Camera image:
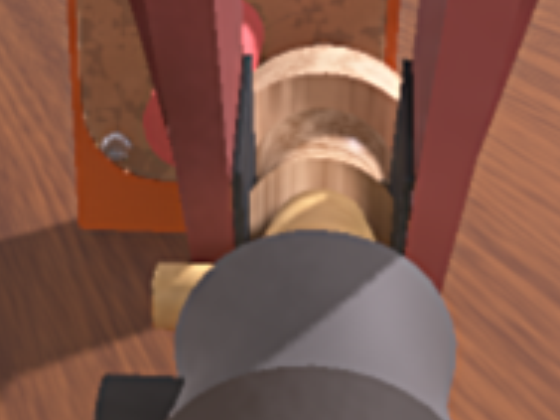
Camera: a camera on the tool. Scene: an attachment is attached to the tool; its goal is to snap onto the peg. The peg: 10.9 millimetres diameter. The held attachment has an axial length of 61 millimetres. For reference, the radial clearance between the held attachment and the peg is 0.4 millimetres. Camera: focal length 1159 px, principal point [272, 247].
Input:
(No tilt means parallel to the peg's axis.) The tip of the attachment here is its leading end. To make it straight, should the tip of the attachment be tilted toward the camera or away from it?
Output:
The tip should be tilted 2° away from the camera.
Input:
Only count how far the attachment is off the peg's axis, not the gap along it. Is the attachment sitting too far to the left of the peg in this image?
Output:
No
